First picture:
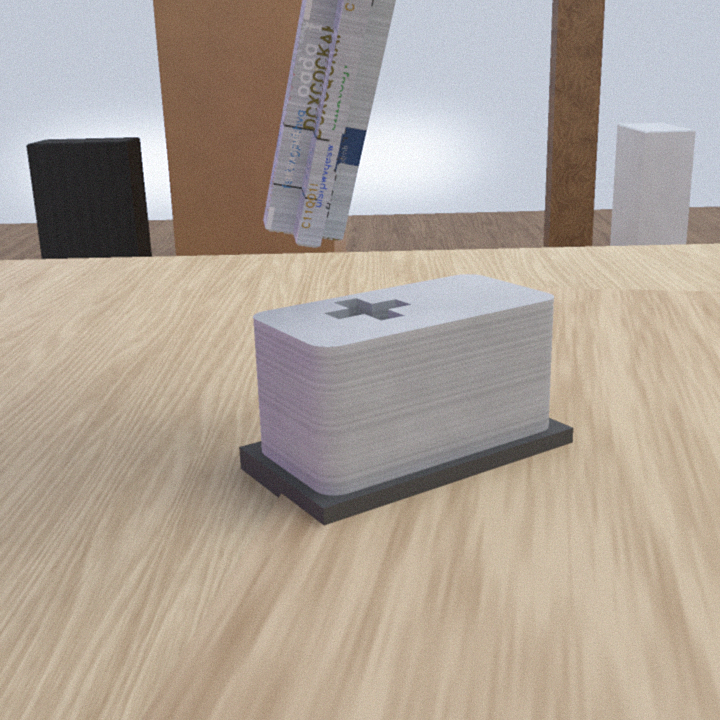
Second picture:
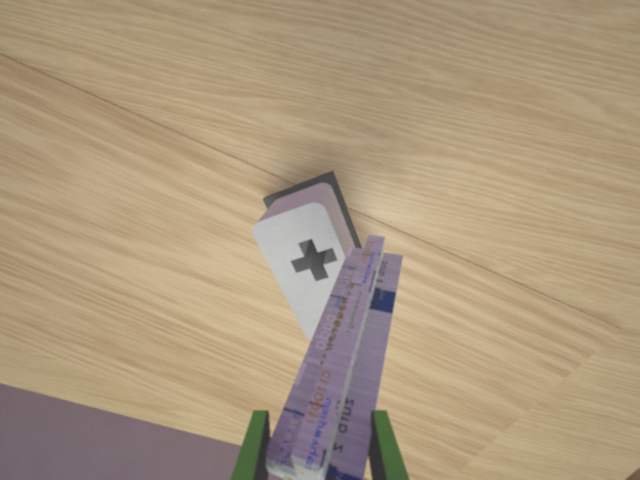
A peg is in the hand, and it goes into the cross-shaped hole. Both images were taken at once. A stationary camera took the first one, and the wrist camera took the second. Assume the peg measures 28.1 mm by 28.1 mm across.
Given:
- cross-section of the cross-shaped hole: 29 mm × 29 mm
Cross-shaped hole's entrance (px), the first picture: x=368, y=308
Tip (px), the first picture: x=302, y=232
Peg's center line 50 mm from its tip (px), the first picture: x=330, y=94
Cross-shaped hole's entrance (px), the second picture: x=313, y=260
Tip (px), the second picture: x=375, y=255
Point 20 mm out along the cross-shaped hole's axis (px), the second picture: x=309, y=277
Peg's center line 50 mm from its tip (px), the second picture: x=354, y=329
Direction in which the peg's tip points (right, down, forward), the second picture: [0.32, -0.57, 0.76]
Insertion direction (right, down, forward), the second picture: [0.12, -0.41, 0.90]
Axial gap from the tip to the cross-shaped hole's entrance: 20.1 mm
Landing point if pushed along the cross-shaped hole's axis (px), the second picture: x=374, y=240
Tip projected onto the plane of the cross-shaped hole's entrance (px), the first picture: x=305, y=287
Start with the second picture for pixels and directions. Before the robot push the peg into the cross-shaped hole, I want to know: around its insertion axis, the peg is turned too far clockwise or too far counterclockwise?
Too far clockwise
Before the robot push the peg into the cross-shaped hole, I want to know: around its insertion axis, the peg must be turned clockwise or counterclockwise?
Counterclockwise
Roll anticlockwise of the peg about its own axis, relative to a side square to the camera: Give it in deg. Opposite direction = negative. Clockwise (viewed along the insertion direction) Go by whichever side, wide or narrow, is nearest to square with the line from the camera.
9
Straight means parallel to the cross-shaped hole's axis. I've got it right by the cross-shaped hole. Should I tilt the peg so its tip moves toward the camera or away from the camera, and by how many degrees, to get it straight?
Tip away from the camera, 13°
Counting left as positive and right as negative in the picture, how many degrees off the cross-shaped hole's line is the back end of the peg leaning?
11°
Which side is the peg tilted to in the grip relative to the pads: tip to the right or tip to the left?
Right
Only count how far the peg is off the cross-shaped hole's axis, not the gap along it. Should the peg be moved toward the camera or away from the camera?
away from the camera
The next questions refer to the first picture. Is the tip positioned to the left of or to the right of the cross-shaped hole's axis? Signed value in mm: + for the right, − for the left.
-21.7
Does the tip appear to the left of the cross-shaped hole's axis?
Yes
